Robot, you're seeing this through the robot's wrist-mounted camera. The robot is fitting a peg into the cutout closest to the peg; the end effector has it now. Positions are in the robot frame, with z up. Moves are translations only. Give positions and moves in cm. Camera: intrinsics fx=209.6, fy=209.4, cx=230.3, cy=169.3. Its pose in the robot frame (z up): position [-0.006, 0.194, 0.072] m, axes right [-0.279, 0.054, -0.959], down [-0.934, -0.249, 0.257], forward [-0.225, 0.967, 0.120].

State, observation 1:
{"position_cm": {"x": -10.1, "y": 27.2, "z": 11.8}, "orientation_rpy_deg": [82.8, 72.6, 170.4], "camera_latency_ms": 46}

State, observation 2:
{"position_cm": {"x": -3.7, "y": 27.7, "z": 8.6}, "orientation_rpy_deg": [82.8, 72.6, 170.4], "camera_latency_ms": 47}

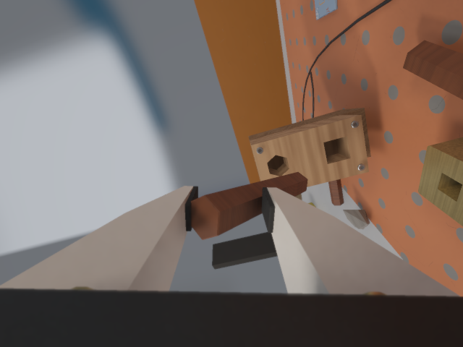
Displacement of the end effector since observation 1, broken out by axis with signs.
{"x": 6.4, "y": 0.5, "z": -3.2}
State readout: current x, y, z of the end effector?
{"x": -3.7, "y": 27.7, "z": 8.6}
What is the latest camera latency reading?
47 ms
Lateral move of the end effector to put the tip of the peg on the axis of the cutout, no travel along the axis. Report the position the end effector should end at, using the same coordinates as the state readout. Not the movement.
{"x": -2.9, "y": 27.7, "z": 9.3}
